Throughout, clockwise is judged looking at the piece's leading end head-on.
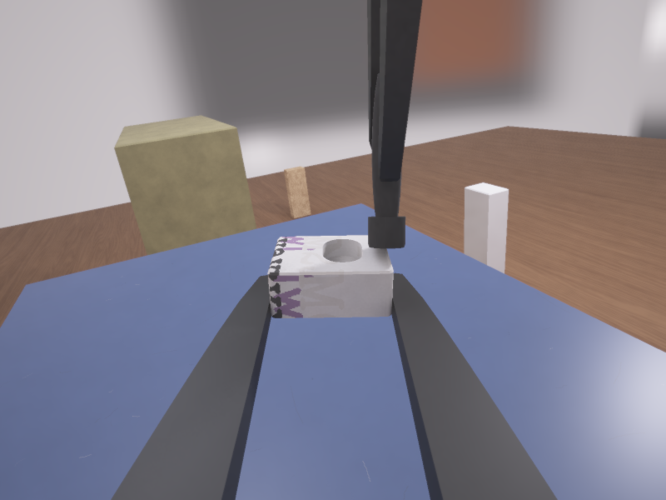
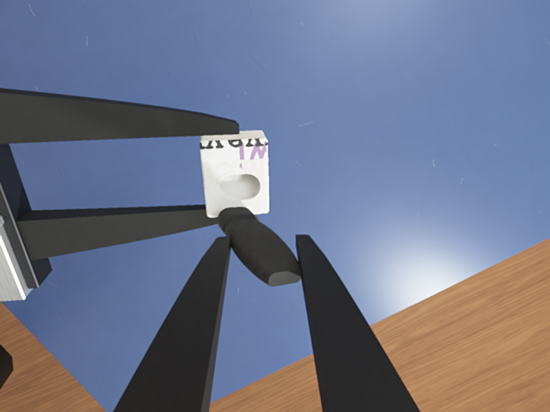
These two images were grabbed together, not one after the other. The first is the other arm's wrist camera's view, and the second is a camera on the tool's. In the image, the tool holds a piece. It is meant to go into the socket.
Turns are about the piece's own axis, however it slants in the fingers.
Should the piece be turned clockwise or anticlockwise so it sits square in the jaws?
clockwise
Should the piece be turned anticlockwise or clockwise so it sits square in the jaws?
clockwise
